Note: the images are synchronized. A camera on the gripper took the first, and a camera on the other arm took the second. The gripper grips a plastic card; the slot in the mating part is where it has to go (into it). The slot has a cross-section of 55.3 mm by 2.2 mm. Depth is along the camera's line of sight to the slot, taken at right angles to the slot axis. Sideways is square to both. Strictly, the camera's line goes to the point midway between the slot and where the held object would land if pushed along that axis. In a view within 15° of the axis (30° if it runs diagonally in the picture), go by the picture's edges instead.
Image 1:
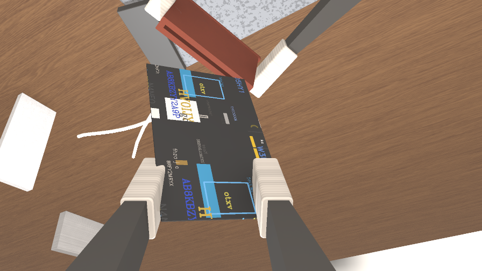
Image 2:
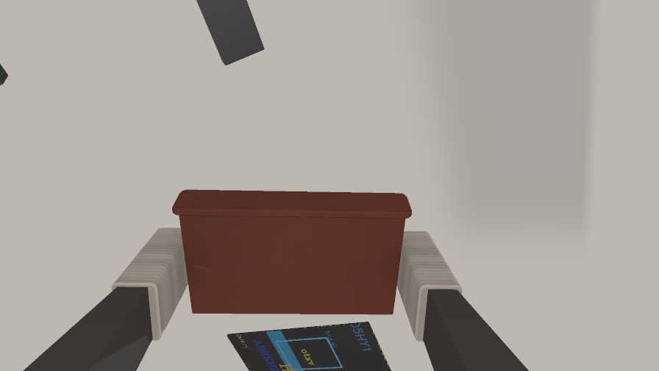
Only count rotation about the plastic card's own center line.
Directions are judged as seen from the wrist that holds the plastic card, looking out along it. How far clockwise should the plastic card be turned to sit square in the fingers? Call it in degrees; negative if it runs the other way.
-20
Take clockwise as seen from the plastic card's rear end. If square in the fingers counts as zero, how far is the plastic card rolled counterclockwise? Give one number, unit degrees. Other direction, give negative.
-20
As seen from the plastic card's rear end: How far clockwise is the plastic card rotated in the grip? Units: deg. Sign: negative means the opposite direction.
+20
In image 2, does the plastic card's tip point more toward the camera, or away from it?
Toward
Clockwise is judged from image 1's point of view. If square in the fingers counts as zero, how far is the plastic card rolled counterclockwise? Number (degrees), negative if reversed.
-20
